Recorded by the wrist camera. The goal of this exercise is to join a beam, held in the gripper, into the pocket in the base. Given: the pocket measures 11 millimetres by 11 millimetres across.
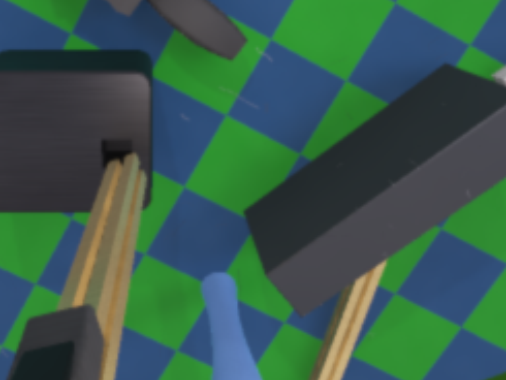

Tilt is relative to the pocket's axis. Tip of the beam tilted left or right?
Right
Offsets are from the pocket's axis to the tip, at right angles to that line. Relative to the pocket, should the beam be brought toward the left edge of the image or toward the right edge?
It should be brought toward the left edge.
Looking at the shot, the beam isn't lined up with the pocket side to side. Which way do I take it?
Left
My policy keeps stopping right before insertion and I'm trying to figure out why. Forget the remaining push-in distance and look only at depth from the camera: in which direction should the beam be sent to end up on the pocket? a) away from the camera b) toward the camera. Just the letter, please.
b
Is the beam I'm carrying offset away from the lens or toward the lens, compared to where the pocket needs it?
It's offset away from the lens.
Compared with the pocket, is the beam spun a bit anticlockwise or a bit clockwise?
anticlockwise
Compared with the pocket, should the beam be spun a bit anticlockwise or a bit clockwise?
clockwise
